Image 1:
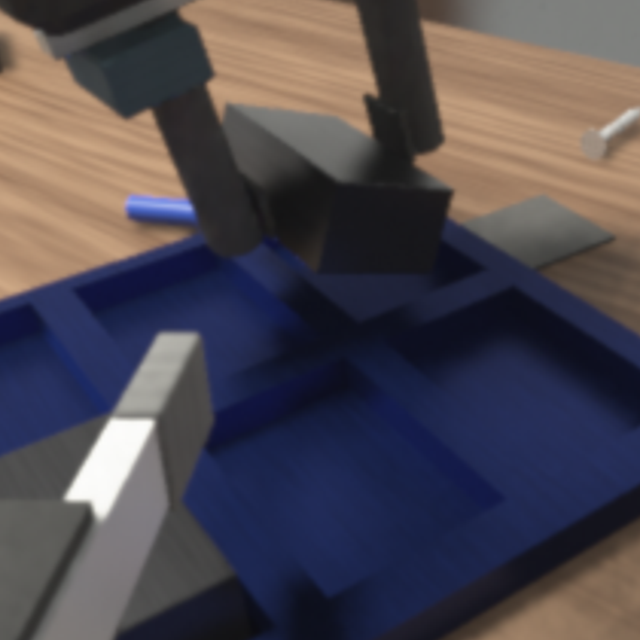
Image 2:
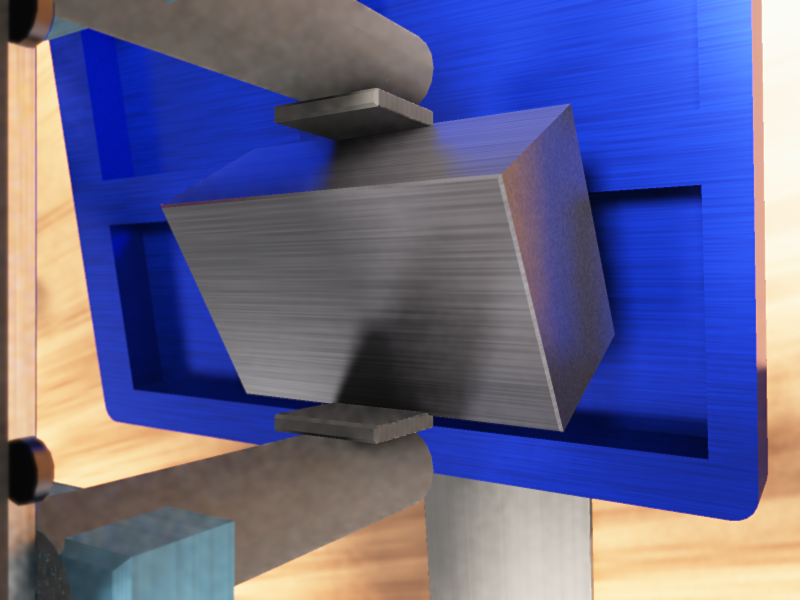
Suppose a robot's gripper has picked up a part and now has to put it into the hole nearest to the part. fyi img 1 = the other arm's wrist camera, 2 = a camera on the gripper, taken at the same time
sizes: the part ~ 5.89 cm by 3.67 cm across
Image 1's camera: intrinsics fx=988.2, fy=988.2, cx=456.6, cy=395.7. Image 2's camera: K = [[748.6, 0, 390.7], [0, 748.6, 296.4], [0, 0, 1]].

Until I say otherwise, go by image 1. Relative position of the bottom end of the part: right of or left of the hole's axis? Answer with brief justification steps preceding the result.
Leading end at [318, 229], hole at [362, 248]
Gap along the axis ≈ 15.8 mm
Pushed straight in, it lands at [324, 278]
Its miss has a component of 41.5 px left
Scale that way ≈ 3.43 px/mm
Offset = 41.5 / 3.43 = 12.1 mm
Final answer: left
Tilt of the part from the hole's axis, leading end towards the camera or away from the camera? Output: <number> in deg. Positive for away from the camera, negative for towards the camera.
-9
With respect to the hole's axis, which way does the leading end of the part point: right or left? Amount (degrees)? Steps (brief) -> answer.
Leading end at [318, 229]
20 mm back along its center line: [334, 159]
If it were straight, that would be at [309, 161]
The difference has a component of 24.4 px right
At about 3.78 px/mm, that's 24.4 / 3.78 = 6.5 mm
Its rear end leans asin(6.5 / 20) = 19° that way, so its leading end points left
Final answer: 19° left
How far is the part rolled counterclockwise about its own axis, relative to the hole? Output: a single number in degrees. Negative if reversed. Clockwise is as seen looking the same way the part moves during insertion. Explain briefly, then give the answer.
Across its leading end, its midline runs from [259, 227] to [371, 230]
Matched to the hole, that would run from [259, 226] to [371, 230]
So it's rolled about 1° counterclockwise
Final answer: 1
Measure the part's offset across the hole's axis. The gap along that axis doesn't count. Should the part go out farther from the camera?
Yes
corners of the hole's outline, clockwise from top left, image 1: [245, 229], [365, 189], [488, 269], [358, 322]
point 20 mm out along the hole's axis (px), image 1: [356, 187]
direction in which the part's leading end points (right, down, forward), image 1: [-0.28, 0.86, 0.43]
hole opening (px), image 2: [510, 320]
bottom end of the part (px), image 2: [422, 233]
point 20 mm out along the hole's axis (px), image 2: [458, 345]
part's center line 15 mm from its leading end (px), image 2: [376, 278]
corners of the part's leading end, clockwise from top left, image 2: [255, 147], [571, 102], [615, 332], [322, 321]
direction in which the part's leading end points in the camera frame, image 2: [0.50, -0.51, 0.70]
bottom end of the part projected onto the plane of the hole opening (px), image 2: [466, 224]
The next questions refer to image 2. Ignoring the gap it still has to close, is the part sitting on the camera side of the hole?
No
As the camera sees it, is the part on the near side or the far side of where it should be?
the far side
